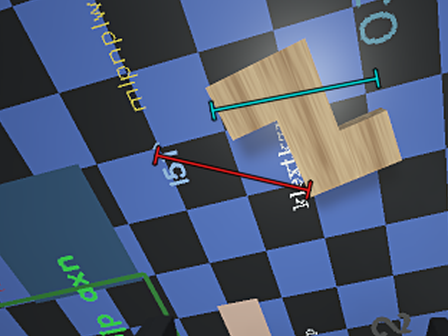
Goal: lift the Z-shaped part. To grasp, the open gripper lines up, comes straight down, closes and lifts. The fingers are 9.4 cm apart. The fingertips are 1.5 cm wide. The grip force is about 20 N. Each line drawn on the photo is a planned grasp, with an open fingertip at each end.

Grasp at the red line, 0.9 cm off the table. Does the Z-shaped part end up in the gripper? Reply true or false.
false
